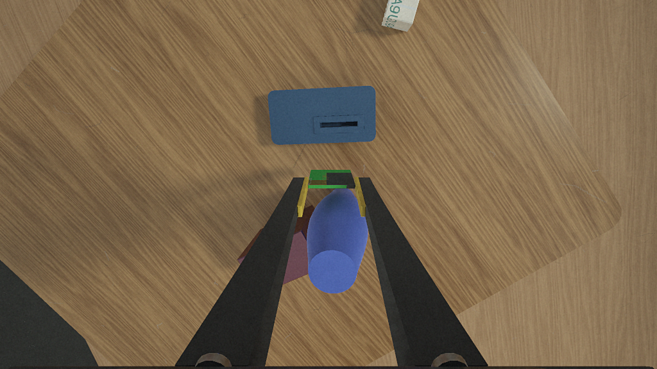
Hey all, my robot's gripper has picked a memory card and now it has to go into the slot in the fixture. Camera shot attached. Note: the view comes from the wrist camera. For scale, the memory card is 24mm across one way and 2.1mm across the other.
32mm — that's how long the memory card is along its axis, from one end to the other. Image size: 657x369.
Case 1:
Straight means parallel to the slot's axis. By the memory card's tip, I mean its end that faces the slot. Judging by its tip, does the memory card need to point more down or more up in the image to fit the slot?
down

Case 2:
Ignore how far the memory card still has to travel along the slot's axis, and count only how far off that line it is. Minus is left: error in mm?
-3.4 mm

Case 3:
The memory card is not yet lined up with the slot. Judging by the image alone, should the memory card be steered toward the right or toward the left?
Toward the right

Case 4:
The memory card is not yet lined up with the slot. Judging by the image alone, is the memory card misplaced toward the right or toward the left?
Toward the left

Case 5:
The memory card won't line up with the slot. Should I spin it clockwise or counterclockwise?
Spin it 3° counterclockwise.

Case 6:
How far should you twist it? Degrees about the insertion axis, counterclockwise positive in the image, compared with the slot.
+3

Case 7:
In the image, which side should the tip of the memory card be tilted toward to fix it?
Right

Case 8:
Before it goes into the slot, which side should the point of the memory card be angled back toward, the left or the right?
It should be angled back toward the right.

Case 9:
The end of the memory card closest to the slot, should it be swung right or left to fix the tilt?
It should be swung right.

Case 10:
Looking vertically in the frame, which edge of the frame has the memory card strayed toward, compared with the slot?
The bottom edge

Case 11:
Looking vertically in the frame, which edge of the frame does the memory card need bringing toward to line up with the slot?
The top edge

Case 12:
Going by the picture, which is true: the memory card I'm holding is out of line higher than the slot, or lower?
lower
